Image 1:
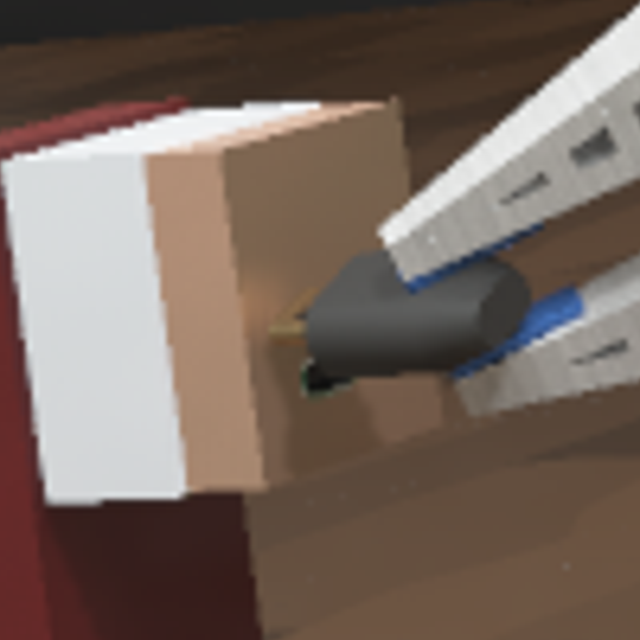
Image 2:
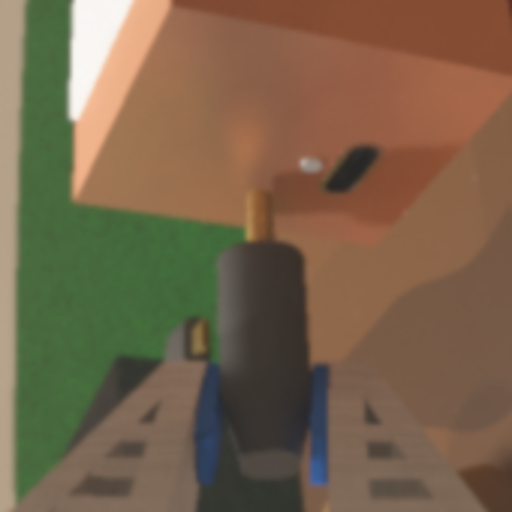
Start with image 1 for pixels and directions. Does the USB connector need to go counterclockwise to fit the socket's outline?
No
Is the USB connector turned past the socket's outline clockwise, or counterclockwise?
counterclockwise
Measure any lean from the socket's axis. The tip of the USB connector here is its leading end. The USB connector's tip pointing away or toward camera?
away
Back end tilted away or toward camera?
toward
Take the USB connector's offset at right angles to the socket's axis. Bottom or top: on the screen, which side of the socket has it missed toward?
top
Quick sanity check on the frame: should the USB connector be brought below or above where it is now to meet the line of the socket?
Below
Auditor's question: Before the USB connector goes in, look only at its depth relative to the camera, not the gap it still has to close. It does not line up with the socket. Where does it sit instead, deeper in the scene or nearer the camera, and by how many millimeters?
Nearer the camera, 8 mm
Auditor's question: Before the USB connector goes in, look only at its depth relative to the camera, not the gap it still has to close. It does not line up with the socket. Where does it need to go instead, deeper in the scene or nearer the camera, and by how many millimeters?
Deeper in the scene, 8 mm
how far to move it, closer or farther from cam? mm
farther, 8 mm
